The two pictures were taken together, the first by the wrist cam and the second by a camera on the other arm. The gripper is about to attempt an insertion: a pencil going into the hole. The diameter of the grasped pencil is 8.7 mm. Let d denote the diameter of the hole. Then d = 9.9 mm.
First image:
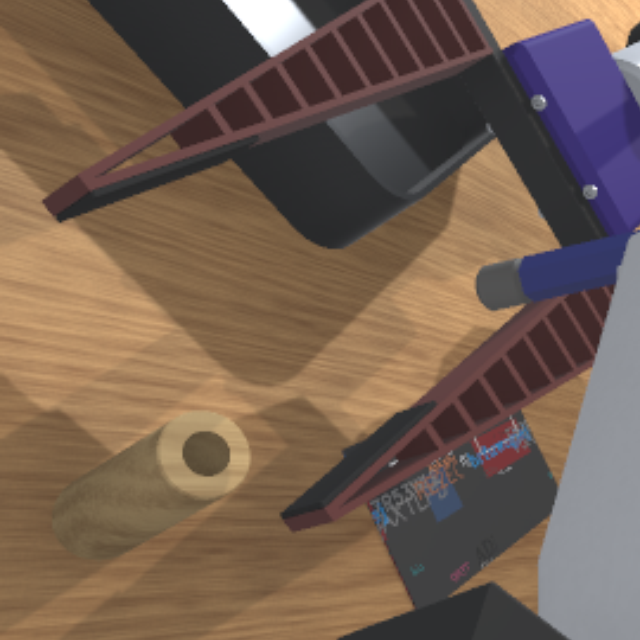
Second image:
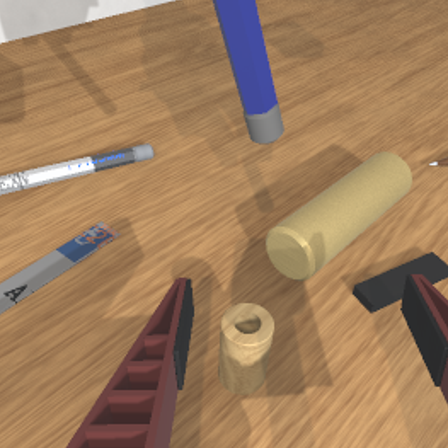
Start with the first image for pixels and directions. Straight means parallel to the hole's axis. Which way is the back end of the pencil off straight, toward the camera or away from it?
Away from the camera, by 6.2°.

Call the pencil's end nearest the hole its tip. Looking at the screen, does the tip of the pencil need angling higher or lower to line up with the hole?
Lower
